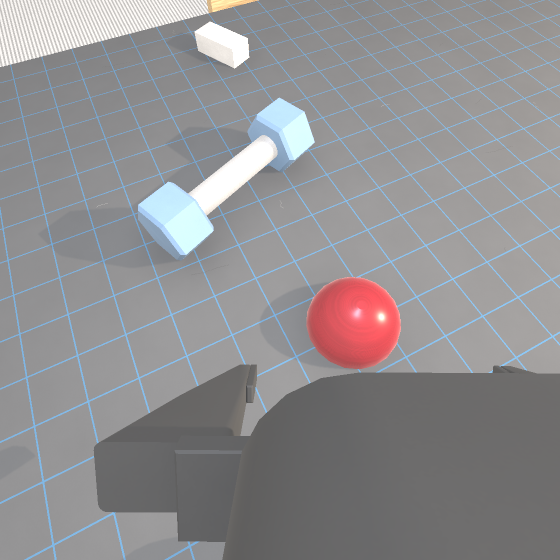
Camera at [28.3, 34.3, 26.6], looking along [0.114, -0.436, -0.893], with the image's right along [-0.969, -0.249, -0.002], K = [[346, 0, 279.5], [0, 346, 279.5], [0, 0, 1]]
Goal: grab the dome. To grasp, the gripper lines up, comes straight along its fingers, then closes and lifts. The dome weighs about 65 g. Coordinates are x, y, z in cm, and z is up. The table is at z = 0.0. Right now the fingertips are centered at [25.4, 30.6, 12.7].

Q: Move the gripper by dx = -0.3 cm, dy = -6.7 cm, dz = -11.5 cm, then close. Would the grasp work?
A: Yes.

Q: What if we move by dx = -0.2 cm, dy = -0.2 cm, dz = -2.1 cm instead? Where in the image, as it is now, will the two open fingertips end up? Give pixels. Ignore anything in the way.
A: [265, 378] and [471, 380]

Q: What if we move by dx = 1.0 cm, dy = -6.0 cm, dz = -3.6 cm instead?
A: [273, 277] and [437, 278]
